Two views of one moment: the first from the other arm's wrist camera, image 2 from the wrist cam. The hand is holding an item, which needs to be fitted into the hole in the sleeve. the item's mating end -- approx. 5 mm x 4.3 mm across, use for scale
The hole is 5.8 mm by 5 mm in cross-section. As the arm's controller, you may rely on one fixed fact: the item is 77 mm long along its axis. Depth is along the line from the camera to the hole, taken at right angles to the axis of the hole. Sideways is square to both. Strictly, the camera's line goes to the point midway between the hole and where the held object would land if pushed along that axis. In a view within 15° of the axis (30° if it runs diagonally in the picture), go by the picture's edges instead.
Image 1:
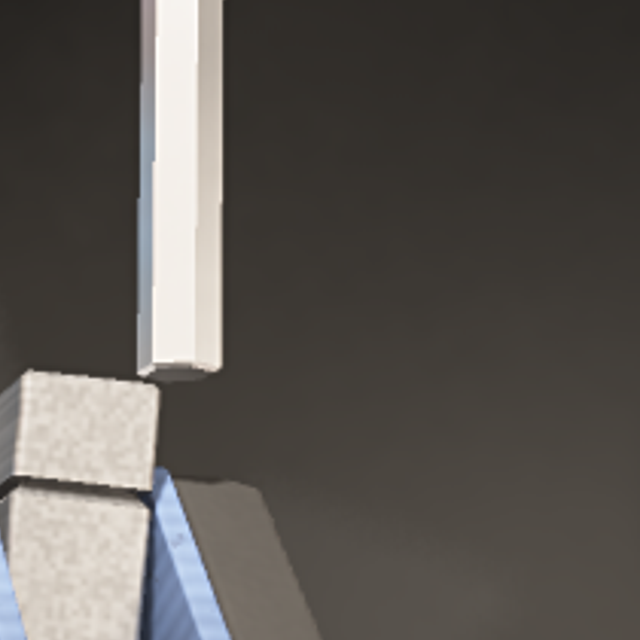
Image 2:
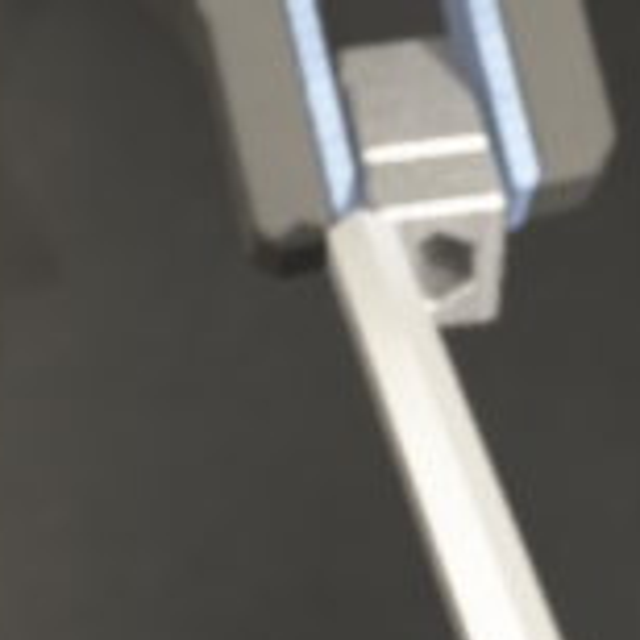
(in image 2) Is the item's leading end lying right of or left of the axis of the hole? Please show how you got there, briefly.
Leading end at (358,239), hole at (437,270)
Gap along the axis ≈ 1.0 mm
Pushed straight in, it lands at (356,231)
Its miss has a component of 69.4 px left
Scale that way ≈ 15.19 px/mm
Offset = 69.4 / 15.19 = 4.6 mm
=> left

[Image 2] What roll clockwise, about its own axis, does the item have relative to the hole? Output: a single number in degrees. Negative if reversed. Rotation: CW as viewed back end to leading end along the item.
-2

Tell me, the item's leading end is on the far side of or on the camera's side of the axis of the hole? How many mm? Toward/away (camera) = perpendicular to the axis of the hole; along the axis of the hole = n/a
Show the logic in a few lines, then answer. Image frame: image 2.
Image 2: leading end at (358,239), hole at (437,270)
Image 1: leading end at (178,374), hole at (70,394)
Let g be the gap along the axis, d the offset away from image 2's camera, and s the offset to the right in image 2
s ≈ -4.6 mm
In image 2 it looks -3.6 mm out along the axis: 0.56 g + 0.83 d + 0.02 s = -3.6
In image 1 it looks 1.6 mm out along the axis: 0.96 g - 0.23 d + 0.13 s = 1.6
Solving: g = 1.1 mm, d = -5.0 mm
=> camera's side, 5.0 mm
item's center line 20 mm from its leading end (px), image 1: (181,77)
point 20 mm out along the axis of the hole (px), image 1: (96,112)
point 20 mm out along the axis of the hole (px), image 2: (481,444)
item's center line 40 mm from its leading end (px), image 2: (497,609)
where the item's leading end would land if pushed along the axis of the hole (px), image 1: (176,390)

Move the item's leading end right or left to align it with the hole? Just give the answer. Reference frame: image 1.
left

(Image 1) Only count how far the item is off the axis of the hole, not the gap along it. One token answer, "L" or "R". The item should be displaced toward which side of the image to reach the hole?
L
